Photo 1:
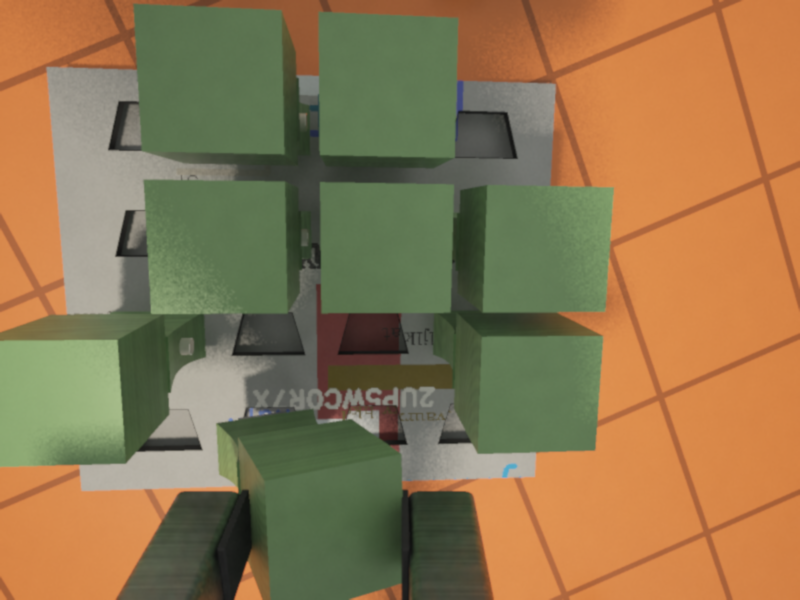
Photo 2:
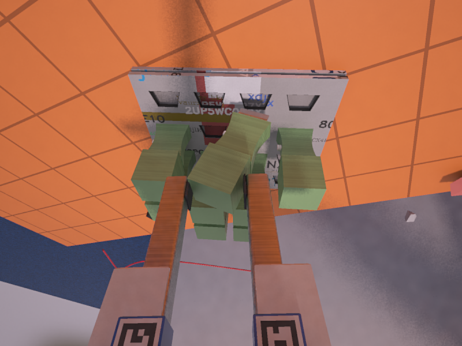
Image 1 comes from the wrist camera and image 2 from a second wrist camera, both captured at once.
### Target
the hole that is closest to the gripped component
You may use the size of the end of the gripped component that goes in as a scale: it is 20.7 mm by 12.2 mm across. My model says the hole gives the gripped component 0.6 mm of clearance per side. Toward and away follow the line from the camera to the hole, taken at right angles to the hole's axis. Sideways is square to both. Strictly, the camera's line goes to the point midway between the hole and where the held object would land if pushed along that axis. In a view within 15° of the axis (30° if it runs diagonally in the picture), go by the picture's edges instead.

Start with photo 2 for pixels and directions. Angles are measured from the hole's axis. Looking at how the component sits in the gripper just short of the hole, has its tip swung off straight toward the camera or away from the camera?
Its tip has swung 5° toward the camera.
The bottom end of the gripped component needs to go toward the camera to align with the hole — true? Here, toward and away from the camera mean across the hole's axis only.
yes
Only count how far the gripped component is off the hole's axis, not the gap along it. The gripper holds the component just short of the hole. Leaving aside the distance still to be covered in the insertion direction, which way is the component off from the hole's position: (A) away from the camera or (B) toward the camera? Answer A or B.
A
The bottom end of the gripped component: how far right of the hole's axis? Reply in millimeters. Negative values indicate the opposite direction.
0.3
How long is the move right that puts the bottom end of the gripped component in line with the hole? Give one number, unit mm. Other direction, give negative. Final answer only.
-0.3
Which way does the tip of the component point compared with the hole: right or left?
Right
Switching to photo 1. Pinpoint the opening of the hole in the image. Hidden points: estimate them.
(270, 427)
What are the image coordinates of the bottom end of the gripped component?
(262, 434)
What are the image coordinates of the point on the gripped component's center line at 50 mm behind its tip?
(310, 497)
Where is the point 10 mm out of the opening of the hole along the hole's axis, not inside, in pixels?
(265, 440)
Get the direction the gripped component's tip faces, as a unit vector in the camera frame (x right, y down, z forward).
[-0.43, -0.05, 0.90]
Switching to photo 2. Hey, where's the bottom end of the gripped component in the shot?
(255, 117)
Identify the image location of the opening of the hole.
(255, 101)
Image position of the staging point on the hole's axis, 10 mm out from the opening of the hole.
(255, 110)
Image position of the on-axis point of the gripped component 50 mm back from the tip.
(224, 172)
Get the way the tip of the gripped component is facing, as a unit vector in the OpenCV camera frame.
[0.42, -0.78, 0.47]
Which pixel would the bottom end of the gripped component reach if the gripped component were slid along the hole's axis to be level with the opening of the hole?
(255, 105)
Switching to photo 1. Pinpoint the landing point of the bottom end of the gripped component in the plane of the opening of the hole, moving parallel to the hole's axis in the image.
(269, 417)
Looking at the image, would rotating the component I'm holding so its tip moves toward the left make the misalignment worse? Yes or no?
Yes
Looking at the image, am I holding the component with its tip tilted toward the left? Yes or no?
Yes
